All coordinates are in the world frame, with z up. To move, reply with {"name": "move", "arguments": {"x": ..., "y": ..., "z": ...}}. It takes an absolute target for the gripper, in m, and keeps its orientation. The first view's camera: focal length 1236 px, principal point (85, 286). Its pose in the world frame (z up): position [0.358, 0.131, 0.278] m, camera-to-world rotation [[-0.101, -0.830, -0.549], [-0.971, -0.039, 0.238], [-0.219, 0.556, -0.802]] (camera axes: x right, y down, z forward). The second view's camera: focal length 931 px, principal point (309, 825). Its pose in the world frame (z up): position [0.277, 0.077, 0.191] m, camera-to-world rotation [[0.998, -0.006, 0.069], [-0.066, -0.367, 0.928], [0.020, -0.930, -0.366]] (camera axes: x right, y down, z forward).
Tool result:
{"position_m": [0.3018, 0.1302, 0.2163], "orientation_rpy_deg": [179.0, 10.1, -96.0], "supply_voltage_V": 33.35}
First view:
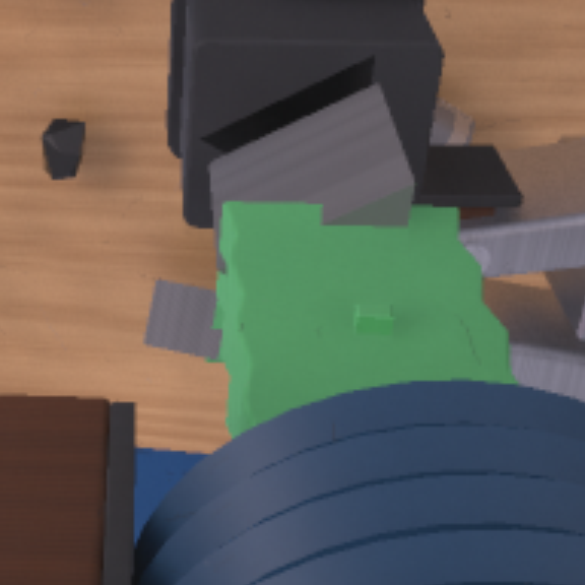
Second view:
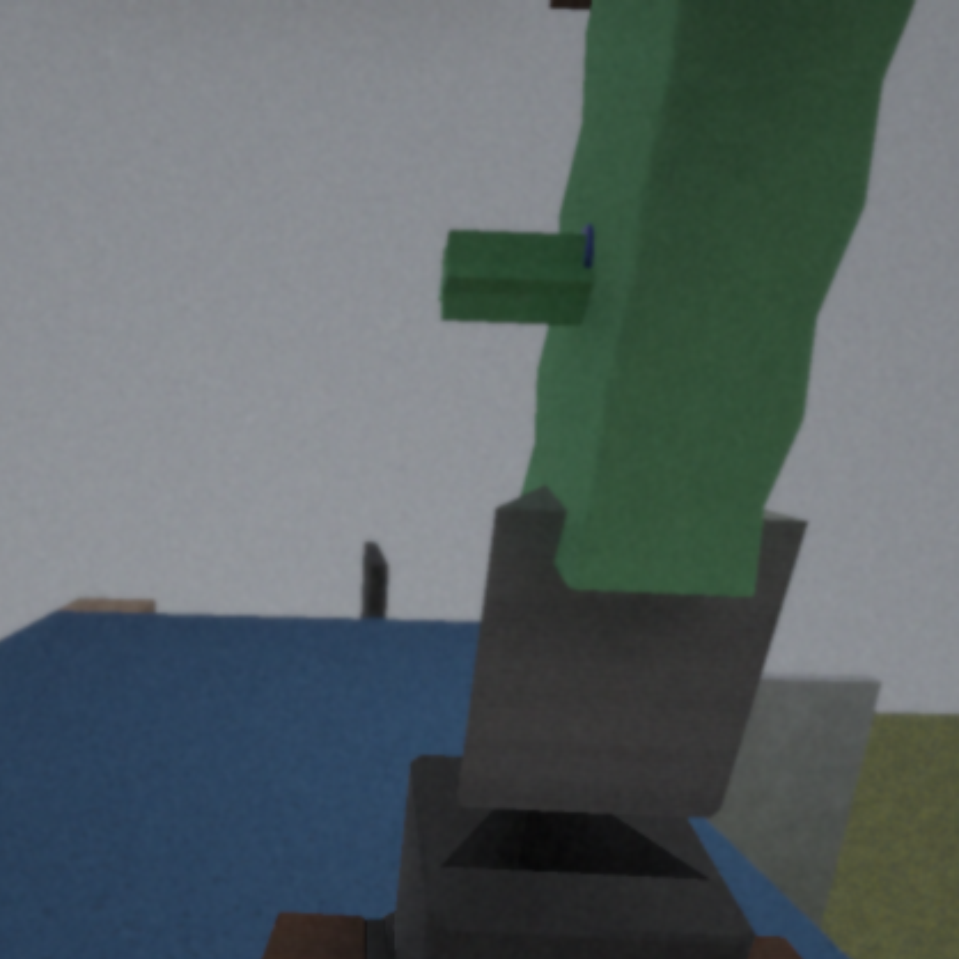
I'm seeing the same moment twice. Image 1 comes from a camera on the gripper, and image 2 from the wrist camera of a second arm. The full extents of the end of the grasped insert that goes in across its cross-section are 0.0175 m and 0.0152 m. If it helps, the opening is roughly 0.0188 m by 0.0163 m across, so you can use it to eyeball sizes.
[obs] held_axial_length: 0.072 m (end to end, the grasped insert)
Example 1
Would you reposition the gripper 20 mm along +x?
{"name": "move", "arguments": {"x": 0.3218, "y": 0.1302, "z": 0.2163}}
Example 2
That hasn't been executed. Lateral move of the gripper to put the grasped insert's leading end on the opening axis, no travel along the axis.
{"name": "move", "arguments": {"x": 0.3018, "y": 0.1302, "z": 0.2163}}
